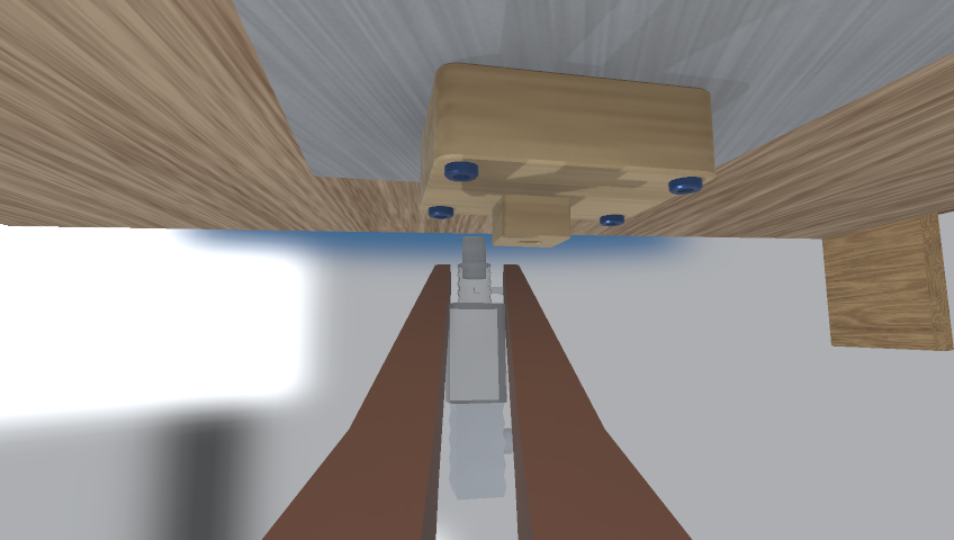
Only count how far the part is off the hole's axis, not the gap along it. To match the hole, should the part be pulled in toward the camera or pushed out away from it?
Pushed out
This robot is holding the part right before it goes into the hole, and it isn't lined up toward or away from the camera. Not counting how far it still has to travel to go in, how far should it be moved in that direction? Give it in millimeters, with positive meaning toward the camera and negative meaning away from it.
-9.5 mm
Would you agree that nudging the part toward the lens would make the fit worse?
Yes
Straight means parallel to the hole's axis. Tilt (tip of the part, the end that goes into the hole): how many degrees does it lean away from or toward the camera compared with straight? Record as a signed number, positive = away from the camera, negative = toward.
5°
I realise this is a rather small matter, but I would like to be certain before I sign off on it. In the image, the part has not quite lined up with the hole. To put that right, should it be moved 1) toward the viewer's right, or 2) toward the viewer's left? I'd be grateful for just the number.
1
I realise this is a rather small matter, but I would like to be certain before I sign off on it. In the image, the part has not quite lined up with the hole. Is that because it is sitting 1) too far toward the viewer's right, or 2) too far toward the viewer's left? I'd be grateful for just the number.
2
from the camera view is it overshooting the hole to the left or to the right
to the left
